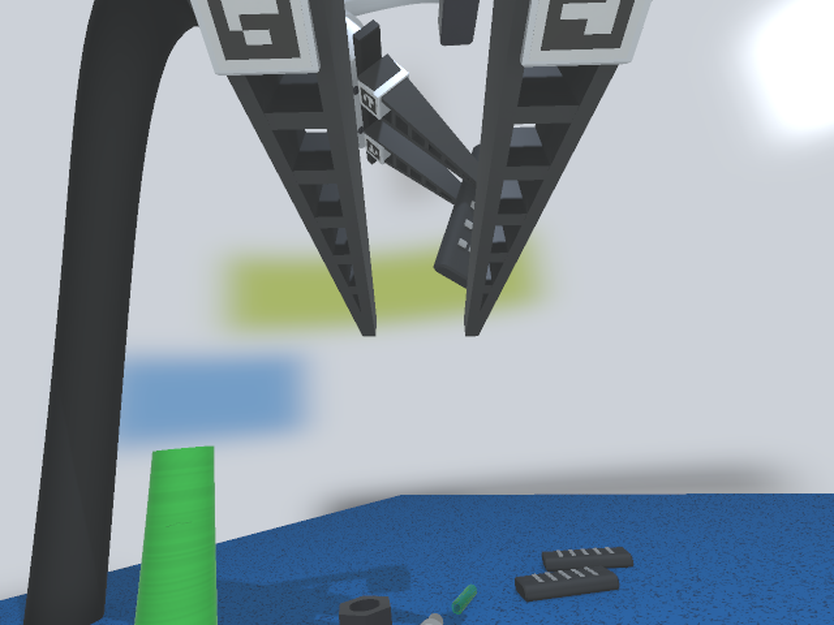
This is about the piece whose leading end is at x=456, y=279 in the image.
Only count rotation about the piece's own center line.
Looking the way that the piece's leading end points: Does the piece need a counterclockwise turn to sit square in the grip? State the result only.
no
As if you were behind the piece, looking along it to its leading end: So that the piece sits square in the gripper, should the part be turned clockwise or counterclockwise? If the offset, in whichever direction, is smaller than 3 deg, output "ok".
clockwise
